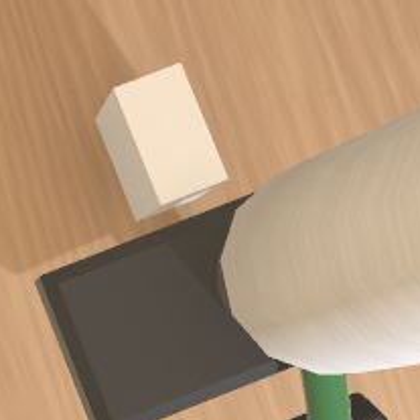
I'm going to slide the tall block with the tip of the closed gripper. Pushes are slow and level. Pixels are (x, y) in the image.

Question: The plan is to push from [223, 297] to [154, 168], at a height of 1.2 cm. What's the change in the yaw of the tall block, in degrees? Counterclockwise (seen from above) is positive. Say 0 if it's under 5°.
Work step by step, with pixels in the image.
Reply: In the image, it goes mostly up.
The center of mass is at [157, 147]. Projected to the push's height, it's at [148, 155].
The push's line passes through the center of mass.
Pushing up, through the center of mass, slides it with almost no turn.
Answer: 0
